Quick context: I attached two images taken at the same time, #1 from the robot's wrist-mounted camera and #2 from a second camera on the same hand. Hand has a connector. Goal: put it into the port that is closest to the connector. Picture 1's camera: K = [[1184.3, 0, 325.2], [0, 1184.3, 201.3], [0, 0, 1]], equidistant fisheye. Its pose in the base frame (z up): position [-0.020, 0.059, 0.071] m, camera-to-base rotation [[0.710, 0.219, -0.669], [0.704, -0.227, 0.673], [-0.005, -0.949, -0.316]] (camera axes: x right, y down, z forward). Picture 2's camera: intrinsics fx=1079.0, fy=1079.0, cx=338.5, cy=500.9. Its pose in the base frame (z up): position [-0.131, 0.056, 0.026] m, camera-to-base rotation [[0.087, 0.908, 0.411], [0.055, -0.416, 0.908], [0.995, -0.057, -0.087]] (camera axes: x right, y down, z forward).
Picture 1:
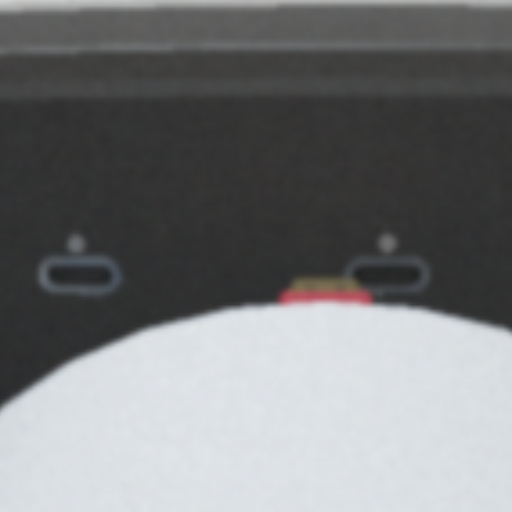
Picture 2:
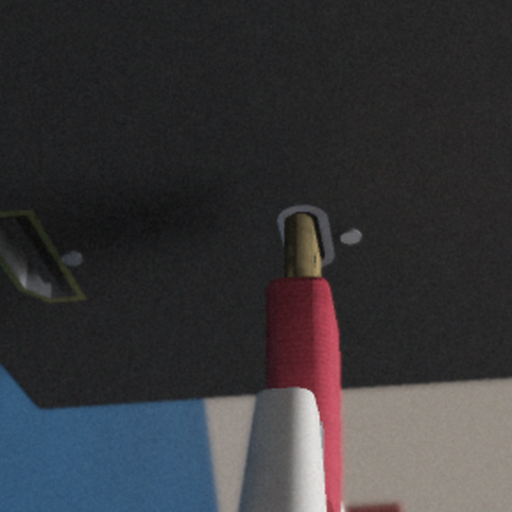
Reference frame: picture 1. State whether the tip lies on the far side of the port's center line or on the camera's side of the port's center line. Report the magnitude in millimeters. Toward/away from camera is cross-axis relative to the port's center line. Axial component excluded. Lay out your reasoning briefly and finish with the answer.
Picture 1: tip at (325, 287), port at (387, 275)
Picture 2: tip at (302, 239), port at (306, 238)
Let g be the gap along the axis, d the offset away from picture 1's camera, and s the offset to the right in picture 1
s ≈ -7.6 mm
In picture 1 it looks 0.6 mm out along the axis: 0.38 g + 0.92 d + 0.06 s = 0.6
In picture 2 it looks 0.1 mm out along the axis: 0.82 g + 0.1 d + 0.56 s = 0.1
Solving: g = 5.4 mm, d = -1.1 mm
So: 1.1 mm to the camera's side

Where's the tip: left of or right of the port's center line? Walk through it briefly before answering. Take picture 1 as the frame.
Tip at (325, 287), port at (387, 275)
Gap along the axis ≈ 5.4 mm
Pushed straight in, it lands at (325, 271)
Its miss has a component of 61.1 px left
Scale that way ≈ 8.02 px/mm
Offset = 61.1 / 8.02 = 7.6 mm
So: left

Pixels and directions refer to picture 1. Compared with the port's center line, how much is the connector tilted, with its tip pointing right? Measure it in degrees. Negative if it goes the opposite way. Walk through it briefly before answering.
Tip at (325, 287)
10 mm back along its center line: (325, 321)
If it were straight, that would be at (325, 321)
The difference has a component of 0.0 px left
At about 8.89 px/mm, that's 0.0 / 8.89 = 0.0 mm
Its tail end leans asin(0.0 / 10) = 0° that way
So: 0
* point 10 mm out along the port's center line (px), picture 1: (391, 307)
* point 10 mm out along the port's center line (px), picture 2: (308, 328)
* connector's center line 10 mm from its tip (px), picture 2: (303, 338)
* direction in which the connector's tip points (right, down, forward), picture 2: [-0.02, -0.93, 0.36]
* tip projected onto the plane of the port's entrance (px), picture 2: (302, 188)
